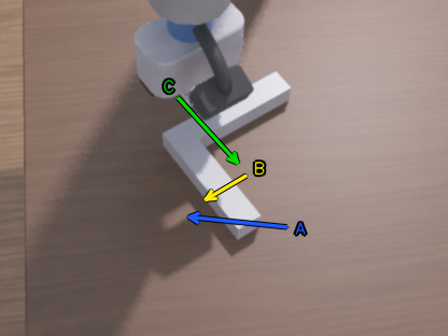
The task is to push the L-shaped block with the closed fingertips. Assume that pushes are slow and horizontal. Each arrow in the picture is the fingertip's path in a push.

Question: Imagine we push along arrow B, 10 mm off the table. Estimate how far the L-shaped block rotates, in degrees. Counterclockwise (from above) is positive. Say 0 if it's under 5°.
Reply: -18
